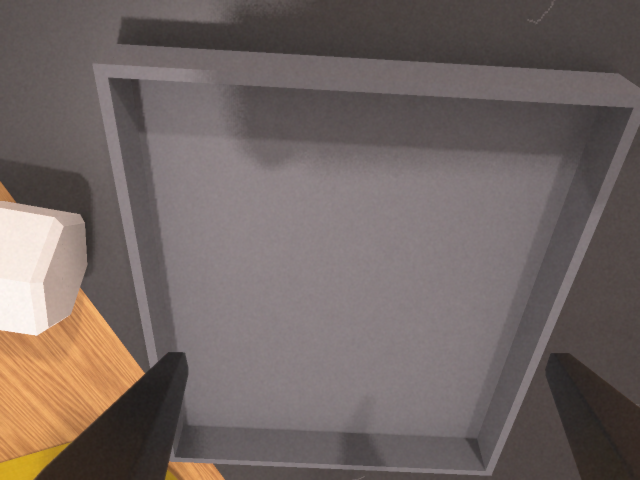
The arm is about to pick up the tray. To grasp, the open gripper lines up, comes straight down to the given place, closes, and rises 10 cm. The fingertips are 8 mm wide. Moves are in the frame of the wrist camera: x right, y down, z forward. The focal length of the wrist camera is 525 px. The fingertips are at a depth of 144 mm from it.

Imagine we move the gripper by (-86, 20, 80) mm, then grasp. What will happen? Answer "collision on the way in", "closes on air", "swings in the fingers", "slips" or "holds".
closes on air

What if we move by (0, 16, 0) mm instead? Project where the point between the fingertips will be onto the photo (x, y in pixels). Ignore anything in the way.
(366, 420)

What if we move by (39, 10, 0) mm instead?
(509, 398)

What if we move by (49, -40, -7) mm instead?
(555, 214)

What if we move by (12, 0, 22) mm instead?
(396, 345)
